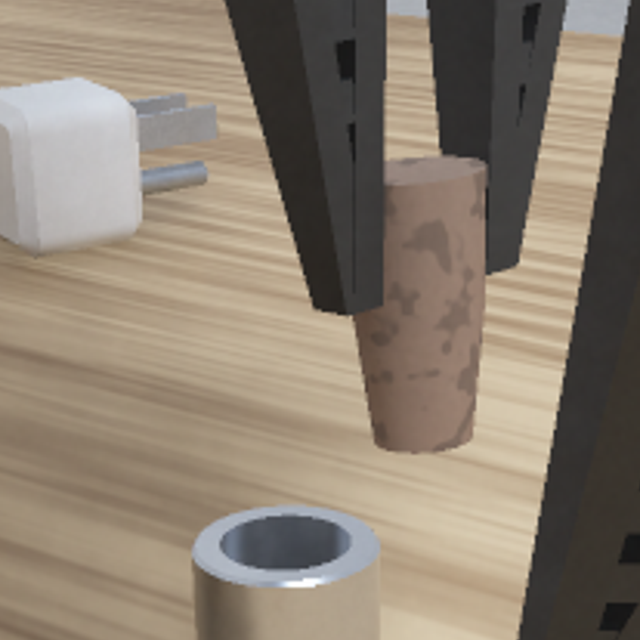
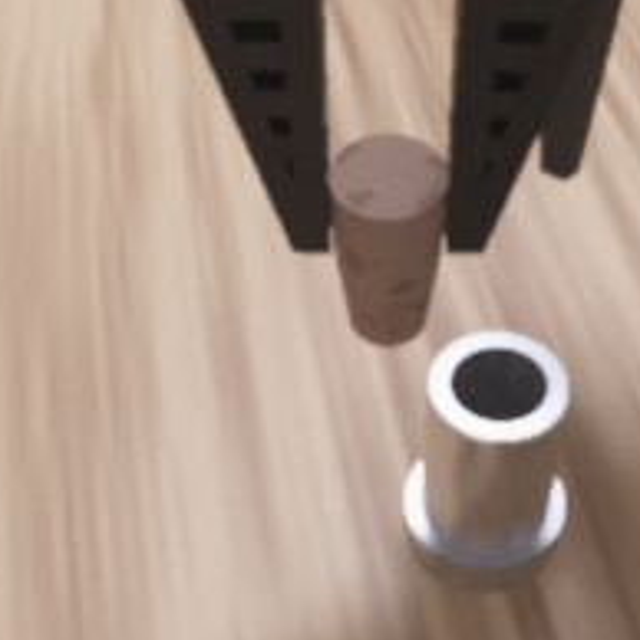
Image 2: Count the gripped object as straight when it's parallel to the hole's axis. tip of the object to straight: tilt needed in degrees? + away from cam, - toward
-5°
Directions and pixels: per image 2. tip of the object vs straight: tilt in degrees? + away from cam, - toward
+5°
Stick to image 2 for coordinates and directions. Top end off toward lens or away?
toward
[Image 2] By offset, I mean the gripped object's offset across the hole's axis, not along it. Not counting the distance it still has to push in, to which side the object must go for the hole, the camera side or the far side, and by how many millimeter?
To the camera side, 2.9 mm.
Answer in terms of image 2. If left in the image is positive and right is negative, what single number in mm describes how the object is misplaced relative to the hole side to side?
+13.3 mm
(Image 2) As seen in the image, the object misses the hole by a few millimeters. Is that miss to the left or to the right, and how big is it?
To the left, 13.3 mm
